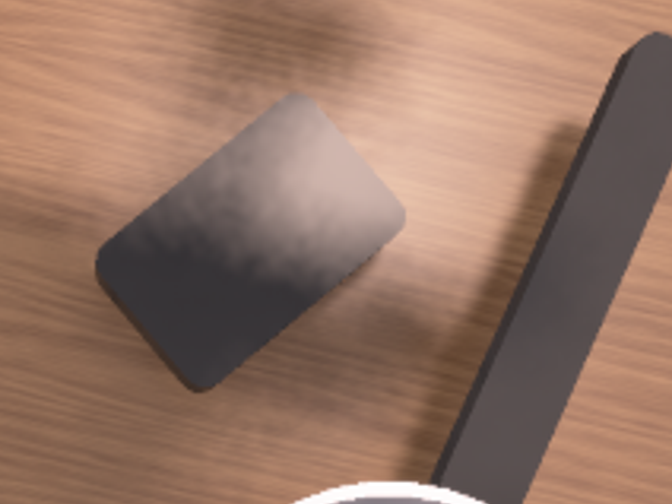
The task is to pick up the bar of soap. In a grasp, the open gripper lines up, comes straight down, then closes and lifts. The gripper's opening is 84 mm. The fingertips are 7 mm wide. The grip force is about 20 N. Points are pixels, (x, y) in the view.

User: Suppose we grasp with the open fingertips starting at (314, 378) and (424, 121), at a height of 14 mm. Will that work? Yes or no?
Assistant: No
